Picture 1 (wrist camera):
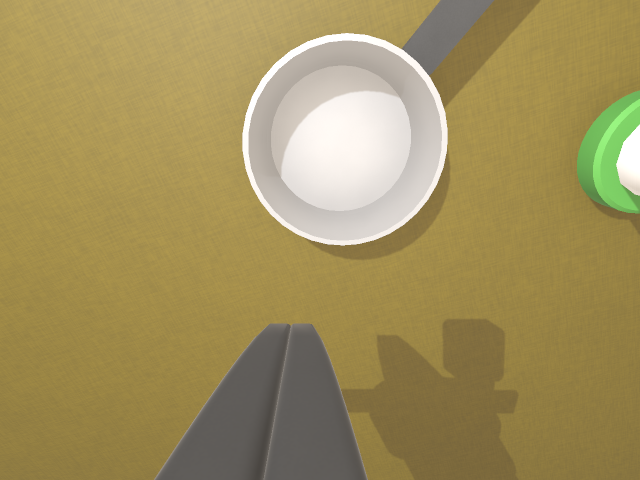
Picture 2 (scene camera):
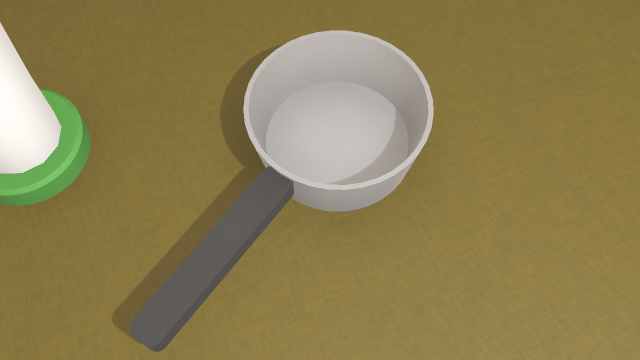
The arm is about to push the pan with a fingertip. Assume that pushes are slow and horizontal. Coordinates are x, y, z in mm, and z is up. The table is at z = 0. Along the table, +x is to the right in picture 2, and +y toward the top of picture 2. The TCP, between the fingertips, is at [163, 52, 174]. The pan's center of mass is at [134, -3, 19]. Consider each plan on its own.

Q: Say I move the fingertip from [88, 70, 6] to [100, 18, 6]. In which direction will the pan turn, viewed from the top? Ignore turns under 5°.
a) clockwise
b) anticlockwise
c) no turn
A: b

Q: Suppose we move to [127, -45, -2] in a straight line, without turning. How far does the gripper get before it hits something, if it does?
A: About 191 mm

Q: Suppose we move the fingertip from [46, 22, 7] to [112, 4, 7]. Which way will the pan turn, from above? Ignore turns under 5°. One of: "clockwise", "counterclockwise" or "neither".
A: neither

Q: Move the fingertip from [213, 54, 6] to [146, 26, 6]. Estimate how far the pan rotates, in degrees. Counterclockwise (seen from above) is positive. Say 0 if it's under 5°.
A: 17

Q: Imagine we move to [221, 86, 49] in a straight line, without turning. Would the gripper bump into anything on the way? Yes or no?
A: No

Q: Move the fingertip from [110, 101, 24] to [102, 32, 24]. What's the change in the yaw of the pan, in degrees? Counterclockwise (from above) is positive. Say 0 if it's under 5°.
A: 12

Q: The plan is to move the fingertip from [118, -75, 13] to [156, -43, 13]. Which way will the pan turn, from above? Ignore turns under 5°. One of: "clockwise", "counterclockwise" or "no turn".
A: counterclockwise

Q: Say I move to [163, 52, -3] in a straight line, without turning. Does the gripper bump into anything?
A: Yes

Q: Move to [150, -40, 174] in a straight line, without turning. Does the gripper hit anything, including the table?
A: No

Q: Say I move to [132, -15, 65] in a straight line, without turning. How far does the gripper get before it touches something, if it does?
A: All the way
